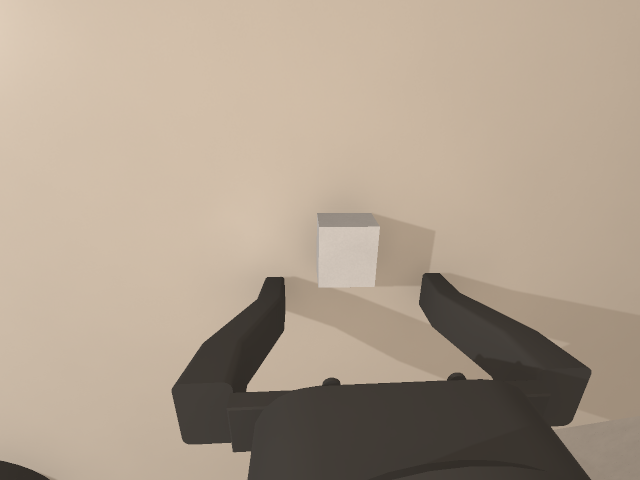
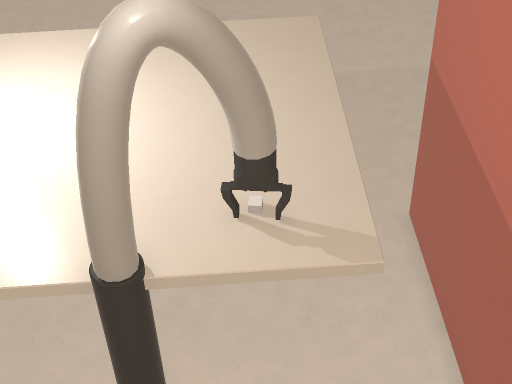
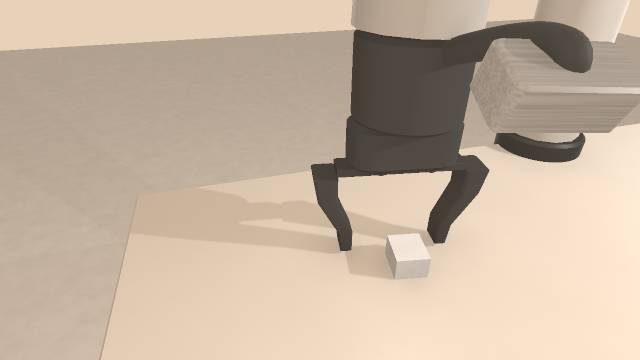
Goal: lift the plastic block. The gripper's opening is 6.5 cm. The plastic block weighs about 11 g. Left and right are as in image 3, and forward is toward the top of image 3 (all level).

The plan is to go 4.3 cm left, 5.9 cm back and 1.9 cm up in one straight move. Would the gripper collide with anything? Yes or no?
Yes
